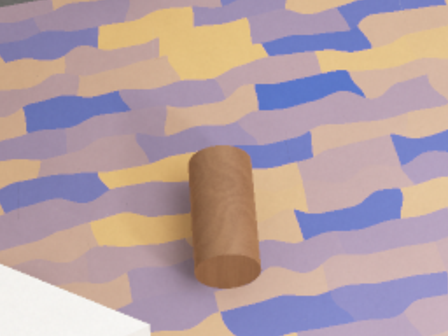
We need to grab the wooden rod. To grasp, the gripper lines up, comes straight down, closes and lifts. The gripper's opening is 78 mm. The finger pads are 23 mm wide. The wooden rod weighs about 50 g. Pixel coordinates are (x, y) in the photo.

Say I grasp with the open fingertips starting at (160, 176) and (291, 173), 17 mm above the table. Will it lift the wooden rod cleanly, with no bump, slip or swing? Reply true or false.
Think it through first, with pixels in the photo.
Way in: clear.
The fingers overlap it by 21 mm from their tips.
Width at the pads: 37 mm
Once gripped, the pads press on it head-on.
Weight: about 50 g
Center of mass: (223, 216), 31 mm horizontally from the middle of where it's gripped
The pads can hold that.
Answer: true
